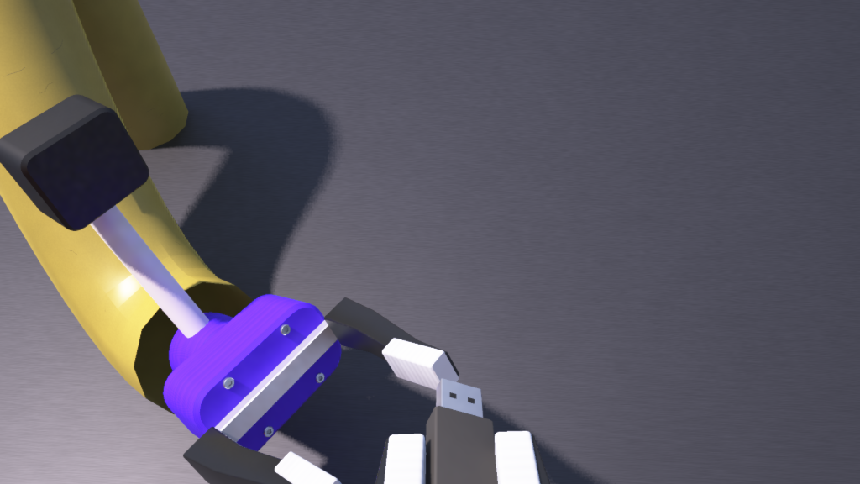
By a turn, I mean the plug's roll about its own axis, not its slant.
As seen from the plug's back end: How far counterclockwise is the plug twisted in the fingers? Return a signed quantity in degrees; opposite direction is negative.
-23

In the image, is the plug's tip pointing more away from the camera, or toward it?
away
